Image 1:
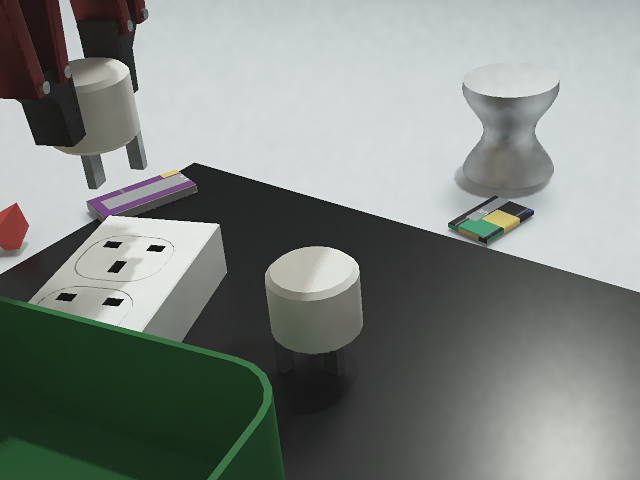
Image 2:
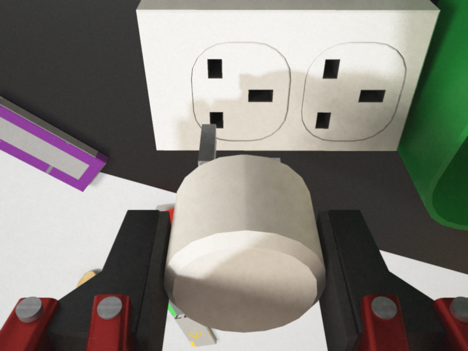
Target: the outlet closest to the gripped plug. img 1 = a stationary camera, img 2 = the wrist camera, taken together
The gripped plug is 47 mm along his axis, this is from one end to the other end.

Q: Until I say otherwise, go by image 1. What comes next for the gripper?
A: It's lined up and straight, so slide it straight in.
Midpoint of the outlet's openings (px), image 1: [124, 257]
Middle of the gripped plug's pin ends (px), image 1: [106, 177]
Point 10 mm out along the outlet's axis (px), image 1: [120, 238]
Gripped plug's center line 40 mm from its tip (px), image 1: [85, 88]
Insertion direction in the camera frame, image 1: [0.08, 0.85, 0.52]
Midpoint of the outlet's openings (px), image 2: [240, 95]
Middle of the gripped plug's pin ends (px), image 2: [241, 162]
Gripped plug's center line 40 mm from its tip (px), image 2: [244, 268]
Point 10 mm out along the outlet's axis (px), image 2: [241, 109]
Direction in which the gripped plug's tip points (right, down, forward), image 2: [0.00, -0.64, 0.76]
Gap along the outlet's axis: 41 mm
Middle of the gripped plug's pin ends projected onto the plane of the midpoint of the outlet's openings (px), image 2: [240, 95]
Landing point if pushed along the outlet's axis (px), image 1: [124, 257]
